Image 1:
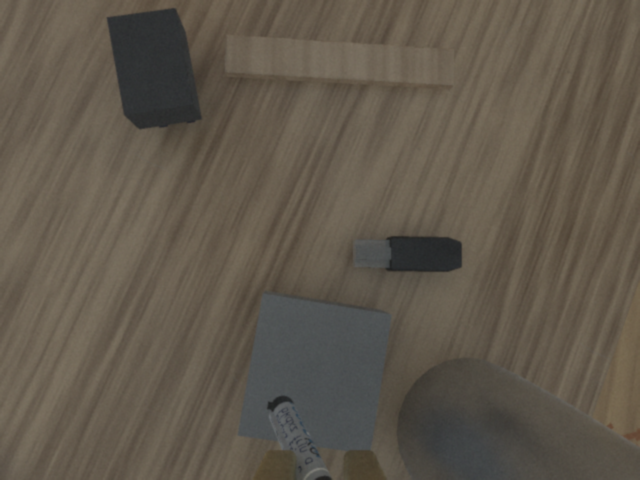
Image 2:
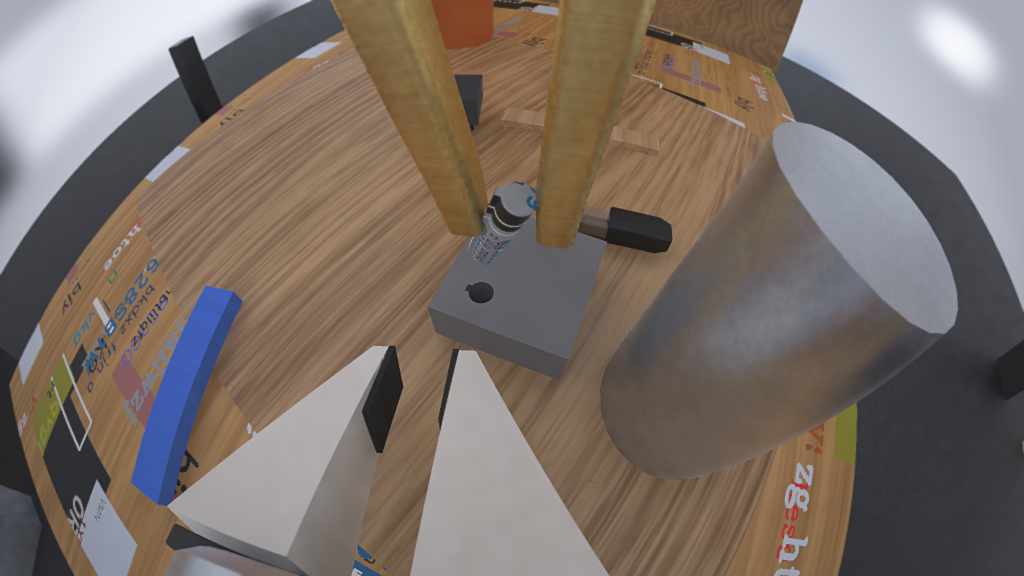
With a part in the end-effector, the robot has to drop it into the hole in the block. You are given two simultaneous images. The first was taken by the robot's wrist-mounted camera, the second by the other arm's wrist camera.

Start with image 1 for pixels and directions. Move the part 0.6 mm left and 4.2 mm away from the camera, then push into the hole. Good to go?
No. Swing the part's back end 17.3° left and 19.7° towards the camera, pivoting on its leading end. Twist it 9.8° clockwise, as seen from its back end. Then make that move, and slide it straight in.
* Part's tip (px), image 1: x=284, y=411
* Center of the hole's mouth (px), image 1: x=282, y=407
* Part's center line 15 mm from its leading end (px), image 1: x=298, y=442
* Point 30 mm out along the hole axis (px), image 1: x=282, y=439
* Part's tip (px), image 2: x=484, y=252
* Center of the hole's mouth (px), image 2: x=481, y=292
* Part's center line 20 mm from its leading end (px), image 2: x=496, y=233
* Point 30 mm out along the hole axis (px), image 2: x=476, y=236
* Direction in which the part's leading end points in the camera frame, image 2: [-0.24, 0.17, 0.95]
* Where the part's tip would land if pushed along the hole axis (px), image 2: x=485, y=283
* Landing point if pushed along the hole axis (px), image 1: x=284, y=396
